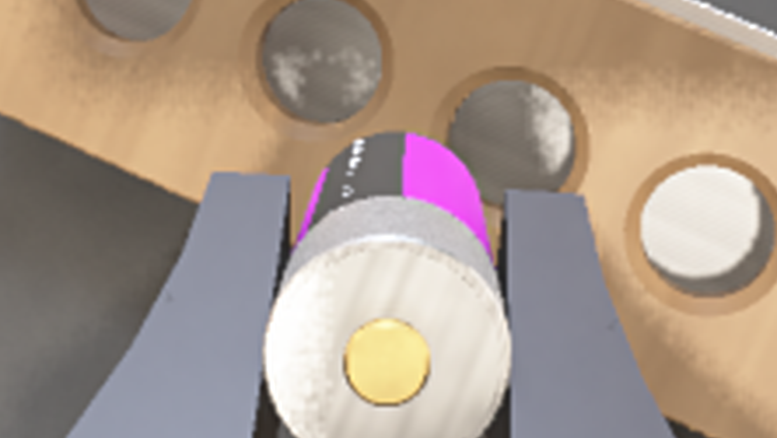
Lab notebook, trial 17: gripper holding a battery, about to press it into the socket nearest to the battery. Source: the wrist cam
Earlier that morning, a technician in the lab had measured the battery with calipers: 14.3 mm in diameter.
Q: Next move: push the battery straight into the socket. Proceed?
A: Not yet. Tilt the battery's rear end 9.5° left, pivoting on its tip. Shift the battery 3.2 mm right and 0.6 mm down in the image. Then slide it straight in.

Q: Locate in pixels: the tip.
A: [395, 215]

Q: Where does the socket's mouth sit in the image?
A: [508, 147]

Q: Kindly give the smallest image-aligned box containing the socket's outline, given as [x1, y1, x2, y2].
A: [442, 81, 574, 213]

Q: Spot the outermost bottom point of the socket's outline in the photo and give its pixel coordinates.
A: [507, 213]

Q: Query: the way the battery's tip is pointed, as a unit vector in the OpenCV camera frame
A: [0.02, -0.12, 0.99]

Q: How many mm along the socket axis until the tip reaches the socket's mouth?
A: Can't tell exactly when looking along the axis: roughly 37 to 59 mm. A side view would settle it.

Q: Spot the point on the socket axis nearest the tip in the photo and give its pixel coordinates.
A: [433, 223]
